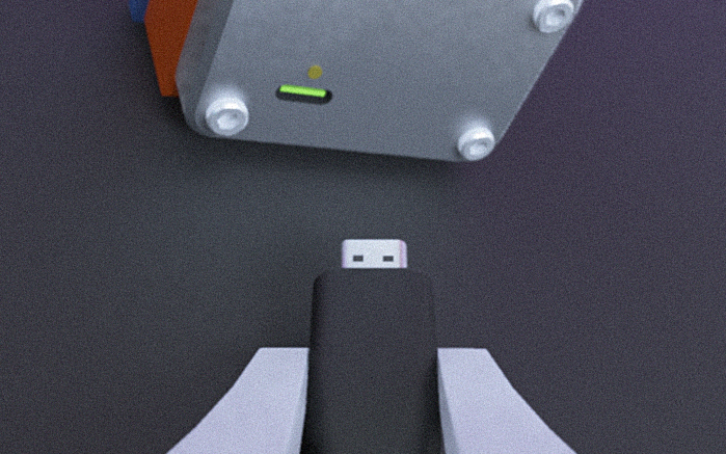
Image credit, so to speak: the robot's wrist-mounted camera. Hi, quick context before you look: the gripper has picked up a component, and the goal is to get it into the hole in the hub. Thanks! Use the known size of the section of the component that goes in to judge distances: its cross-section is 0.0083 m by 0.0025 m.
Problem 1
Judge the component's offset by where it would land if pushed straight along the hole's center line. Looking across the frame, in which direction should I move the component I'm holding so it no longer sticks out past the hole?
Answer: To the left.

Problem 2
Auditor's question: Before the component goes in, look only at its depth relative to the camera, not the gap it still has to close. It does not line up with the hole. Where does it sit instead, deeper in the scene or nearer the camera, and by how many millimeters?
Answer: Deeper in the scene, 4.4 mm

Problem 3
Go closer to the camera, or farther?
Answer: Closer.

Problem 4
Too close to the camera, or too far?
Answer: Too far.

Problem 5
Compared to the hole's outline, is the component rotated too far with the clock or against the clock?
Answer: against

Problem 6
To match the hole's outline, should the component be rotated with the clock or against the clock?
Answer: with

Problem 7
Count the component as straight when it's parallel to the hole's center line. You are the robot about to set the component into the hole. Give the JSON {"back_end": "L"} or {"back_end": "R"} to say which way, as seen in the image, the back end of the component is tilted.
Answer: {"back_end": "L"}

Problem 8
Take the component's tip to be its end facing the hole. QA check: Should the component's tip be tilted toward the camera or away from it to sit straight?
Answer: The tip should be tilted 6° toward the camera.
